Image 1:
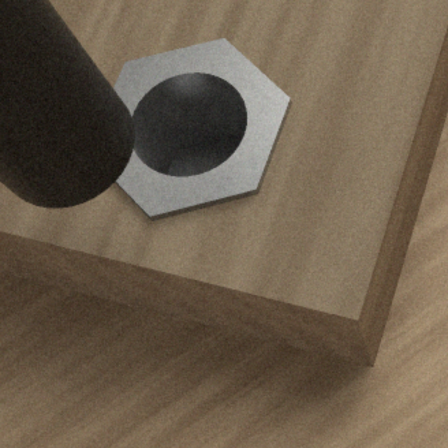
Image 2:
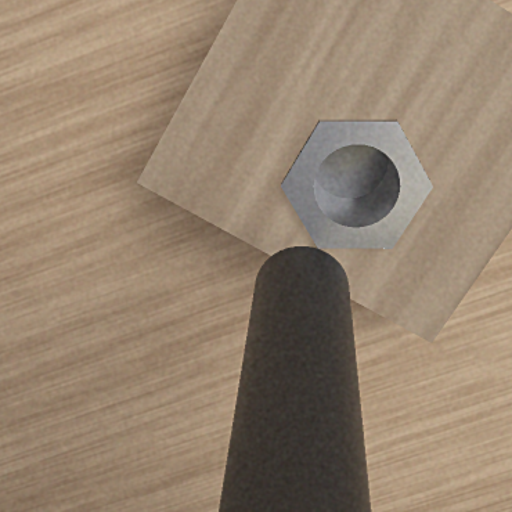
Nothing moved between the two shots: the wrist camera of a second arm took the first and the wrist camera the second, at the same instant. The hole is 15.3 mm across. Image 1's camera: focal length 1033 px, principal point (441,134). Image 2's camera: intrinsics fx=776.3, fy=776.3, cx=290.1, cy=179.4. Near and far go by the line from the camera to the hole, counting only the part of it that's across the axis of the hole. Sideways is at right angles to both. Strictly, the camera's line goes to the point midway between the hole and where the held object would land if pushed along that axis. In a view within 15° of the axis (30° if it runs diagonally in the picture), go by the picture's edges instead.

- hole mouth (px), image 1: (188,123)
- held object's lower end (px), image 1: (66,143)
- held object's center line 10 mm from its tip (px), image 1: (29,103)
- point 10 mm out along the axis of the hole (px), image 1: (168,85)
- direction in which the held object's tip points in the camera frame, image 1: [0.04, 0.41, 0.91]
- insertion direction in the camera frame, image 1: [0.02, 0.46, 0.89]
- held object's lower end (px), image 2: (301,289)
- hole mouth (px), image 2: (356,186)
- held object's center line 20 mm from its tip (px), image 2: (299,358)
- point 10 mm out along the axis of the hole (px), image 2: (362,203)
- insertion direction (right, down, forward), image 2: [0.00, -0.27, 0.96]
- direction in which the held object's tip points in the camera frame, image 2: [0.03, -0.32, 0.95]
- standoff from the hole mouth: 20.3 mm
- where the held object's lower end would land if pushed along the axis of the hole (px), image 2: (300,243)
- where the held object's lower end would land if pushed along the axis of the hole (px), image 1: (123,216)
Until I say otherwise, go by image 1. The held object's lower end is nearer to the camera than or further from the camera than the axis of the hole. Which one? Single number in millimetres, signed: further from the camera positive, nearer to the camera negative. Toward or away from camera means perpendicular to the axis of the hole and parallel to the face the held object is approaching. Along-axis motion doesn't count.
-6.9
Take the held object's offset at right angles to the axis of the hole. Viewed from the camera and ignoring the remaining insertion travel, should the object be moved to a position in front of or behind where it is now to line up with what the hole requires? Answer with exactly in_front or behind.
behind
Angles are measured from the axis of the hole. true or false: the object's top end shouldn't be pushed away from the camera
false
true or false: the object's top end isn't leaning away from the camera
true
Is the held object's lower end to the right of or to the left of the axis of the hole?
left
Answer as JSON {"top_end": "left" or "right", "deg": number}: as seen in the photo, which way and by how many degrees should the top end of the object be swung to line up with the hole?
{"top_end": "right", "deg": 2.4}
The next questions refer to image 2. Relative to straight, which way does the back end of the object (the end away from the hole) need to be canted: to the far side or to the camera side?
Camera side
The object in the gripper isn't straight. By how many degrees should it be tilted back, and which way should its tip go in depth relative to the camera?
2.4°, tip away from the camera
